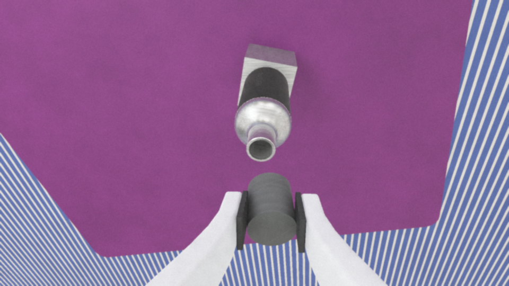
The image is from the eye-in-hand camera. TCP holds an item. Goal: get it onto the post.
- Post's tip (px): x=260, y=150
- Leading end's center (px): x=269, y=188
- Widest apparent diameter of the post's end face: 29 px
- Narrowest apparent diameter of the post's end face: 24 px
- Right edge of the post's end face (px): x=275, y=150
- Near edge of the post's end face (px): x=261, y=137
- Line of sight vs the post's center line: 34°
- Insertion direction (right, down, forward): [0.07, -0.53, 0.84]
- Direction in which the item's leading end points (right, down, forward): [-0.01, -0.54, 0.84]
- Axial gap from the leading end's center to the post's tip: 27 mm
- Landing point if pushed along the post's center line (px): x=270, y=156
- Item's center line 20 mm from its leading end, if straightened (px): x=268, y=221
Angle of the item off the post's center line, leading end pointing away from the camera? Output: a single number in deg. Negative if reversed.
0
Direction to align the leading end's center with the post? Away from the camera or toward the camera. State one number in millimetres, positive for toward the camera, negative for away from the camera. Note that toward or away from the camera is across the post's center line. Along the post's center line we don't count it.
4
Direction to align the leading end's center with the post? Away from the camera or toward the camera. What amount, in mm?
Toward, 4 mm
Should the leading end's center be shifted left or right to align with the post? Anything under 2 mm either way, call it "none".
Left
